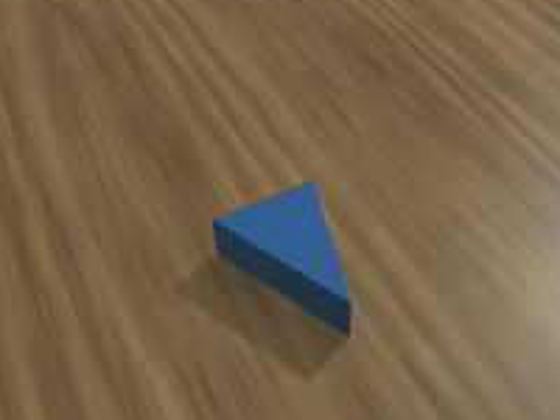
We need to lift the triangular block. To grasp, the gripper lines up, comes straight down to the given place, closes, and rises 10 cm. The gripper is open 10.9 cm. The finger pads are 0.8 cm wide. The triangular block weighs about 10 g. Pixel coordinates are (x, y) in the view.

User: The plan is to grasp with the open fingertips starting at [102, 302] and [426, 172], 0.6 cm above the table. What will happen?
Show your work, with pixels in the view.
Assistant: Way in: clear.
The fingers overlap it by 0.8 cm from their tips.
Width at the pads: 3.1 cm
Once gripped, the pads press on it about 20° from head-on.
Weight: about 10 g
Center of mass: [290, 248], 0.9 cm horizontally from the middle of where it's gripped
The pads can hold that.
Answer: It's held firmly, and lifts cleanly.
